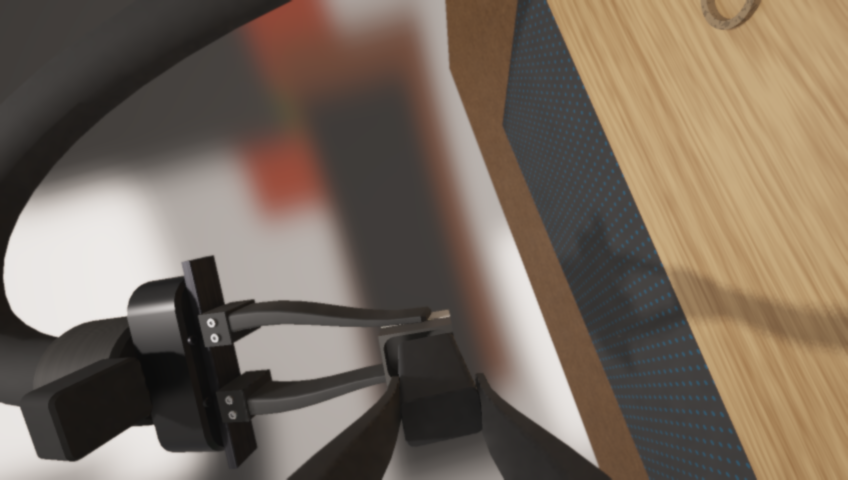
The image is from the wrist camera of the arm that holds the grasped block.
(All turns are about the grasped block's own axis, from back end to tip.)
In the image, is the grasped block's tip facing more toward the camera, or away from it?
Away
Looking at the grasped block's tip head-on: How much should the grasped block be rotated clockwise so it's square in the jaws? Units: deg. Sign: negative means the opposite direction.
-8
